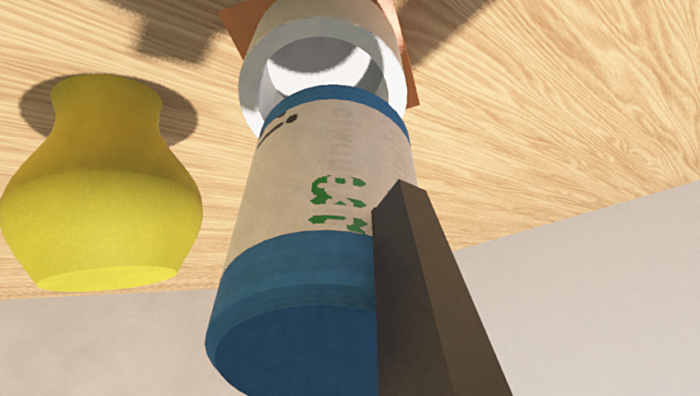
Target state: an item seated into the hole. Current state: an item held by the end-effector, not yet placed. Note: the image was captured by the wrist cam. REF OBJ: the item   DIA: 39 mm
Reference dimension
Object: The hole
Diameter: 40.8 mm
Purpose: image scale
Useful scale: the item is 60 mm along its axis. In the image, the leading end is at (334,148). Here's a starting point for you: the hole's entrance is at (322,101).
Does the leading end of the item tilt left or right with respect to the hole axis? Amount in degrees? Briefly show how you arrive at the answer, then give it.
Leading end at (334,148)
50 mm back along its center line: (327,313)
If it were straight, that would be at (327,313)
The difference has a component of 0.0 px right
At about 5.63 px/mm, that's 0.0 / 5.63 = 0.0 mm
Its tail end leans asin(0.0 / 50) = 0° that way
So: 0°
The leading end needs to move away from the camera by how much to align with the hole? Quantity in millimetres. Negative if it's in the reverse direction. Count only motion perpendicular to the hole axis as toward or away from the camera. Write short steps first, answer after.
Leading end at (334,148), hole at (322,101)
Gap along the axis ≈ 26.5 mm
Pushed straight in, it lands at (337,97)
Its miss has a component of 5.3 px closer to the camera
Scale that way ≈ 2.89 px/mm
Offset = 5.3 / 2.89 = 1.8 mm
So: +1.8
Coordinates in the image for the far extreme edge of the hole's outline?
(319,154)
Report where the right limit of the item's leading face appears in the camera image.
(400,153)
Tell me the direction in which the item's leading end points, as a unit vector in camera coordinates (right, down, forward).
[0.00, -0.67, 0.74]
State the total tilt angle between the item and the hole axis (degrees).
0
